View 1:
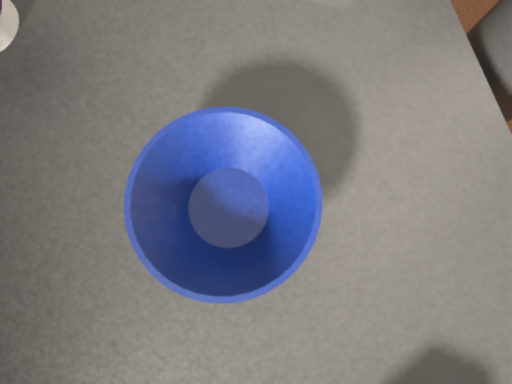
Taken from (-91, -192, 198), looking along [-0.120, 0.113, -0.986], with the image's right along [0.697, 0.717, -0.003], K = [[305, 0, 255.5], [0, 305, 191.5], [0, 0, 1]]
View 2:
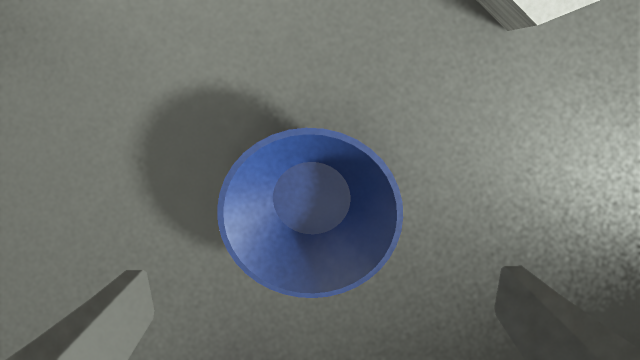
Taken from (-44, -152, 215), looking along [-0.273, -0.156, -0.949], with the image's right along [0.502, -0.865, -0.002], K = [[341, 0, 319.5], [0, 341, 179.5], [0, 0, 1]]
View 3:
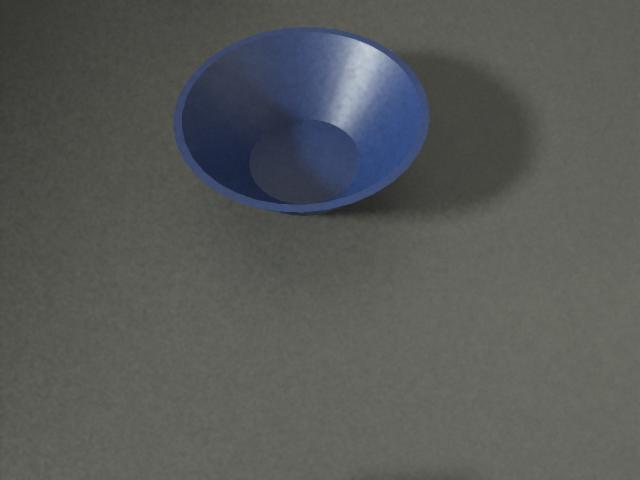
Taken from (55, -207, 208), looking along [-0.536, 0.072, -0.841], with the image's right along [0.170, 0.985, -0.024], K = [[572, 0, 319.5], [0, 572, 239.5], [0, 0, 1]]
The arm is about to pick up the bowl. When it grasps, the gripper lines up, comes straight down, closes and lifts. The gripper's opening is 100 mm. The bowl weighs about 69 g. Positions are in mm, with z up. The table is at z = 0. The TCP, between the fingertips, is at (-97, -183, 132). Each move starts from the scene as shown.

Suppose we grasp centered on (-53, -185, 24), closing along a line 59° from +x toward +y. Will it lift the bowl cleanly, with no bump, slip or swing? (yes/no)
no

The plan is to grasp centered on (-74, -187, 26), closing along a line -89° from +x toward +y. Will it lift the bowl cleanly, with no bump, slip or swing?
No.

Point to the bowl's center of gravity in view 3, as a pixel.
(303, 141)

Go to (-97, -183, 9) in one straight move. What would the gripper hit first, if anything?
The bowl

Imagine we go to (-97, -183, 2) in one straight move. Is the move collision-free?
No.

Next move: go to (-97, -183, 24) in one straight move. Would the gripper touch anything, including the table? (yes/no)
yes
